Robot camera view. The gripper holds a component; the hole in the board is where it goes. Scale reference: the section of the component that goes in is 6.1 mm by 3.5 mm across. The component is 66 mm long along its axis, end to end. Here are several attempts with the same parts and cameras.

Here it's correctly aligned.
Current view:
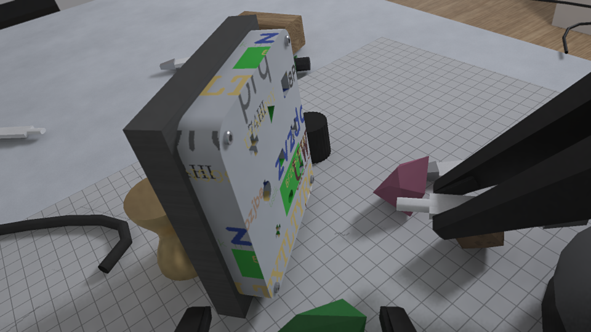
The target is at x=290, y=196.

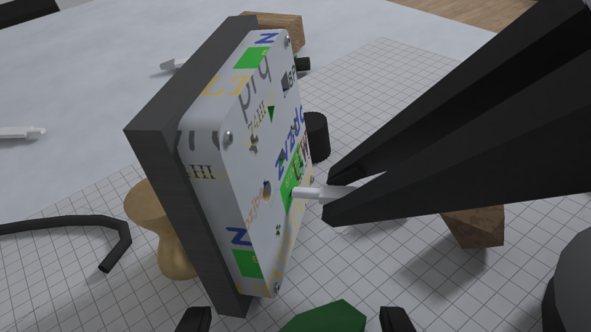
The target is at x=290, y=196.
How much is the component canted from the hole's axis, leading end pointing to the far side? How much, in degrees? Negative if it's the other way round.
0

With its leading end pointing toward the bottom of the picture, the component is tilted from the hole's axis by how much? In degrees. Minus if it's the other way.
0

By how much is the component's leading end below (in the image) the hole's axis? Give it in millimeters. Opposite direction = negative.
-1.9

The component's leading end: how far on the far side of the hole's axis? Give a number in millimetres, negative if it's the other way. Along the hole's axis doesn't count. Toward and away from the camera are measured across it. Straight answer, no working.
-1.8

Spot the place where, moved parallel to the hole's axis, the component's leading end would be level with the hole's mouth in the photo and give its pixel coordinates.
x=289, y=192

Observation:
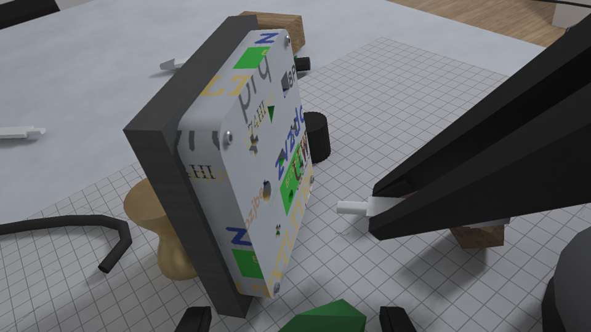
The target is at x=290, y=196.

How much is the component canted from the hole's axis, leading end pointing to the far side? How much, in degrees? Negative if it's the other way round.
-2

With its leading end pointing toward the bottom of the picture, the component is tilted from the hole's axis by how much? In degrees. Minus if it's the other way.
1

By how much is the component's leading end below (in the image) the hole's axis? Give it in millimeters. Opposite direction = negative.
3.1

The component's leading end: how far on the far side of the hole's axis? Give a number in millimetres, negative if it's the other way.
1.2

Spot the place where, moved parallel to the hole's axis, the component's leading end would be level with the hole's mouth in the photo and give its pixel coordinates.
x=291, y=203

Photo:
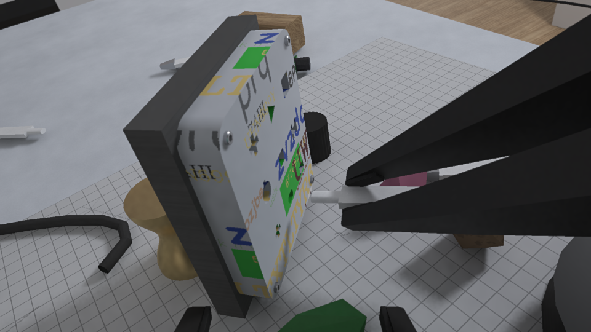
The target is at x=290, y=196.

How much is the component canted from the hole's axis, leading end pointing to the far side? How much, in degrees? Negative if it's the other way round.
1

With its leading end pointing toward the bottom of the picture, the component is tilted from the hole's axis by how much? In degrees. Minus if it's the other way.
3

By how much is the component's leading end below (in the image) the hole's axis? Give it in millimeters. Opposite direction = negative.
-0.4

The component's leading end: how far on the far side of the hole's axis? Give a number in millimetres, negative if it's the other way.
1.9

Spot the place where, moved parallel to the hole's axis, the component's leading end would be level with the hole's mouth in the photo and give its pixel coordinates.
x=292, y=195

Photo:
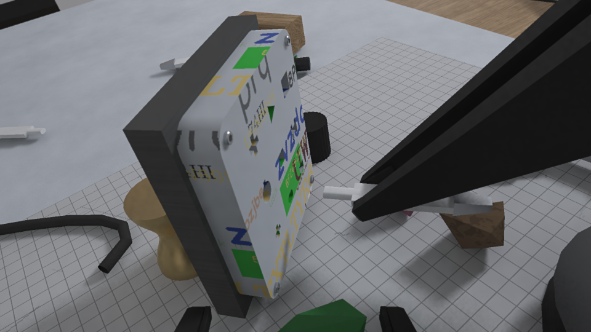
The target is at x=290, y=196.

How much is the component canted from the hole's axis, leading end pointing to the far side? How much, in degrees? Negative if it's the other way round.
-1

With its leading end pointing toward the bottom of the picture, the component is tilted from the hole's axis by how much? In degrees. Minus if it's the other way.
-1

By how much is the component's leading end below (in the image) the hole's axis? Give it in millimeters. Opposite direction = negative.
-2.8

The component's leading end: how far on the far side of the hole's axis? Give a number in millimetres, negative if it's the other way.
2.3

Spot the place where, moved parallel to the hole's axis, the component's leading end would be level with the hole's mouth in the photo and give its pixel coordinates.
x=292, y=190

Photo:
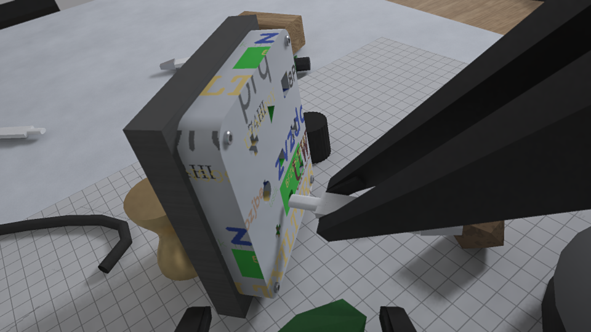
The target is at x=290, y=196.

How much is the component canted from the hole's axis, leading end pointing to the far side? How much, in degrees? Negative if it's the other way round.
4

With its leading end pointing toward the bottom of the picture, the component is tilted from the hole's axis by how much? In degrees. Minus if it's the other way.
-4

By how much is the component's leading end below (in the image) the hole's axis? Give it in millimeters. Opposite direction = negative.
1.7

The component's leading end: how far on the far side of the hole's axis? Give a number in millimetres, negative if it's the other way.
-9.2

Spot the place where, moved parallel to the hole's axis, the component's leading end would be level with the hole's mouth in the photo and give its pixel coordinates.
x=283, y=200

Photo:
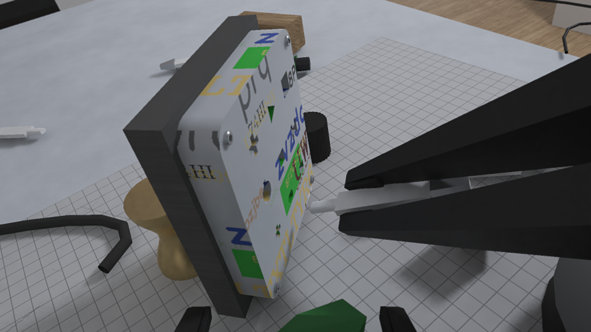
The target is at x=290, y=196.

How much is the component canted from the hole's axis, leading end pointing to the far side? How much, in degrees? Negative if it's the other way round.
12

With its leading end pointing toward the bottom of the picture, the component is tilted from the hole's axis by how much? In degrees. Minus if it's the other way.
12

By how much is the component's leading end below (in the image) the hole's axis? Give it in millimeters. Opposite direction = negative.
4.4

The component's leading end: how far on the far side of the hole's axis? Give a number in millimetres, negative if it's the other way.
6.8

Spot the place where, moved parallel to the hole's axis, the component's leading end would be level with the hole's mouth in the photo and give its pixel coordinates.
x=294, y=206

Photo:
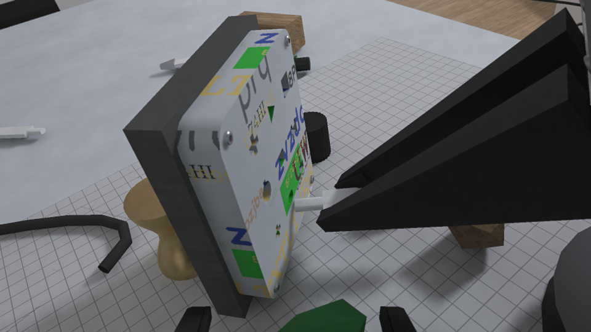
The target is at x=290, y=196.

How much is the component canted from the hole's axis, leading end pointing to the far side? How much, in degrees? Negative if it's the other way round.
-10

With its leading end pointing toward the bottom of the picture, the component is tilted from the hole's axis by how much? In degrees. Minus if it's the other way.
10

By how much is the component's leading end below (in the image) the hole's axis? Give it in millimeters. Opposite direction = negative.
3.9

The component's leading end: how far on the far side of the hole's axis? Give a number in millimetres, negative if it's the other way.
4.0

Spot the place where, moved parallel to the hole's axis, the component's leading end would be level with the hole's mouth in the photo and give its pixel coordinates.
x=292, y=205
